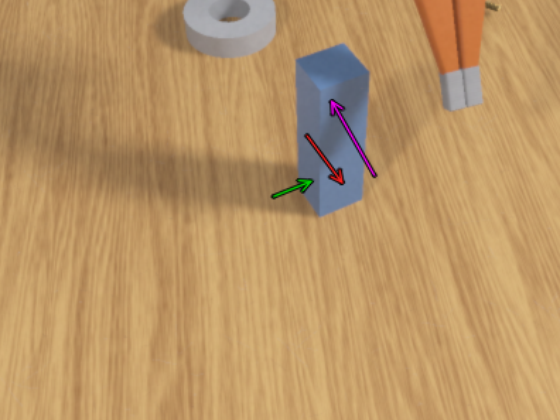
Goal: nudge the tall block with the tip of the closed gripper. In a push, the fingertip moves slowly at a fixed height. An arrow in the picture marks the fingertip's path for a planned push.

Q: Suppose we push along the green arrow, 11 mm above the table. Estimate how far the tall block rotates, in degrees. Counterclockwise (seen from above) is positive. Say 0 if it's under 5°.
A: -26
